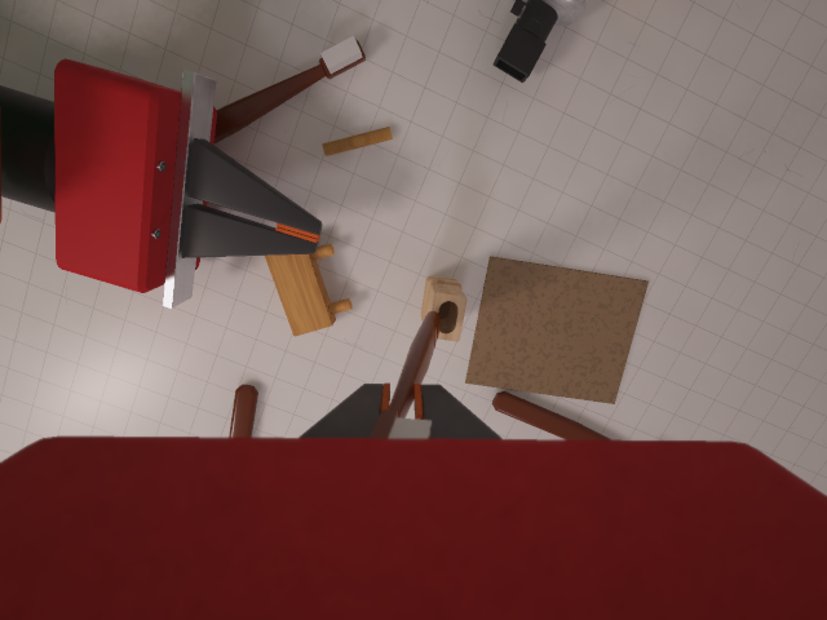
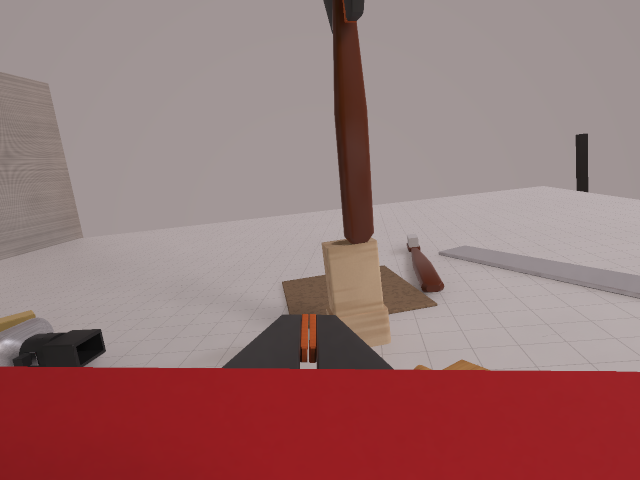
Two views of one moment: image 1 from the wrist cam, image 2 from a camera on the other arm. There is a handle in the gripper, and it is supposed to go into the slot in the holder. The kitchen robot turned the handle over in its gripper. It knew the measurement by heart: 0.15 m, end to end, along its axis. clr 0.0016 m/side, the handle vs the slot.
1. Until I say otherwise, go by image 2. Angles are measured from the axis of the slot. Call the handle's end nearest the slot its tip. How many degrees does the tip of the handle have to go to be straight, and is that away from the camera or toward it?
9°, toward the camera

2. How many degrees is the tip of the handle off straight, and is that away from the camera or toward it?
9°, away from the camera

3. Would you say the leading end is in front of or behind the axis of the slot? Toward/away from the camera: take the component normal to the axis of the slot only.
in front

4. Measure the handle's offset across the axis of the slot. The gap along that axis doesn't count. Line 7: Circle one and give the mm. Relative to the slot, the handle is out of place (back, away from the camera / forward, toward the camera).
Forward, toward the camera, 6.3 mm

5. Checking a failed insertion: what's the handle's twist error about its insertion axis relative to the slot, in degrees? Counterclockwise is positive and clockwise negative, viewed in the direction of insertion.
8°

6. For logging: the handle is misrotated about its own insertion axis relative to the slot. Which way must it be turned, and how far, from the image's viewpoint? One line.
clockwise 8 degrees

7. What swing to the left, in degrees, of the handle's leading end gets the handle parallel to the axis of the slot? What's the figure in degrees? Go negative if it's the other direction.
-2

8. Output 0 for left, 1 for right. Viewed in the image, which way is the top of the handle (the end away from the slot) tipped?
1
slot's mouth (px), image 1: (447, 317)
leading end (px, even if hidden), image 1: (433, 323)
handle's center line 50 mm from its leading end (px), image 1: (422, 348)
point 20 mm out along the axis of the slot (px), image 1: (451, 326)
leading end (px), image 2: (359, 241)
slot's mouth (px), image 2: (348, 241)
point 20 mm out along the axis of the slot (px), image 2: (344, 203)
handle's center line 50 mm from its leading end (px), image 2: (352, 139)
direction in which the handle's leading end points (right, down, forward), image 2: [0.09, 0.94, 0.33]
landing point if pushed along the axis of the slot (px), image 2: (359, 242)
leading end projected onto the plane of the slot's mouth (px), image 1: (433, 322)
